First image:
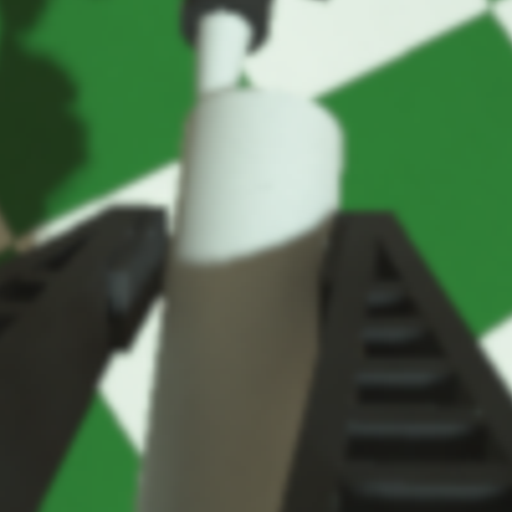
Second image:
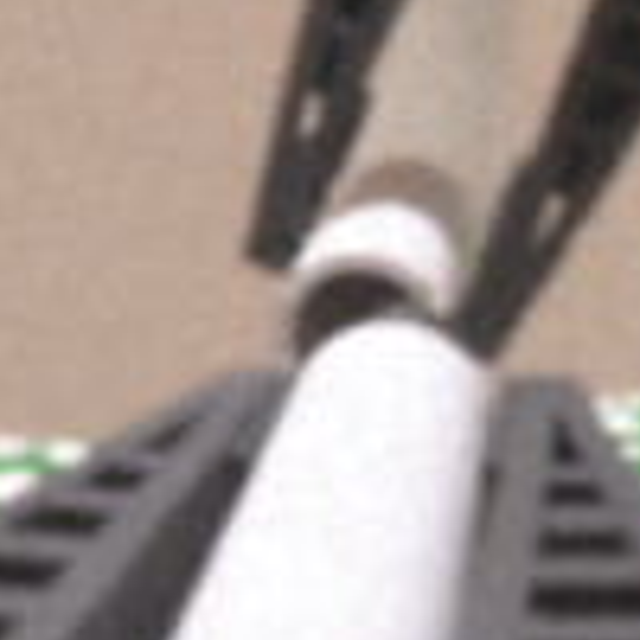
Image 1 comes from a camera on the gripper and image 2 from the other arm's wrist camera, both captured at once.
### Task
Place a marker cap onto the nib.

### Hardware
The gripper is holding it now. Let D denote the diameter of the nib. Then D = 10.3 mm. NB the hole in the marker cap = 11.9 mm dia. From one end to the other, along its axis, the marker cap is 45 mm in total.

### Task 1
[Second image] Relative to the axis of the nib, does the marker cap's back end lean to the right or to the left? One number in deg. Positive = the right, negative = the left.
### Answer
0

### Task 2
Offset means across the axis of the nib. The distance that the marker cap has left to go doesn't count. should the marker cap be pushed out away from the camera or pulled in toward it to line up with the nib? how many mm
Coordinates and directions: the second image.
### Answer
pulled in toward the camera, 2.7 mm

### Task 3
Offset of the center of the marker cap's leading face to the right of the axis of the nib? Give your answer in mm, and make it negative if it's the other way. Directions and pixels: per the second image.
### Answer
-4.7

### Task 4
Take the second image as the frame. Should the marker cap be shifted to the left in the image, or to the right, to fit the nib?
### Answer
It should be shifted to the right.
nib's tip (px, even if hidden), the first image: (213, 112)
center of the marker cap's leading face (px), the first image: (263, 133)
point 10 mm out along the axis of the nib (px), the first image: (202, 199)
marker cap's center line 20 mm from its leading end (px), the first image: (245, 313)
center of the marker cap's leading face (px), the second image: (359, 334)
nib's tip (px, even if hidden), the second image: (421, 325)
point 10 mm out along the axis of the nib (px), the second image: (429, 296)
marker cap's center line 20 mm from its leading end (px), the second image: (381, 279)
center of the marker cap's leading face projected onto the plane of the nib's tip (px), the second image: (358, 335)
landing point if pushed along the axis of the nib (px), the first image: (263, 132)
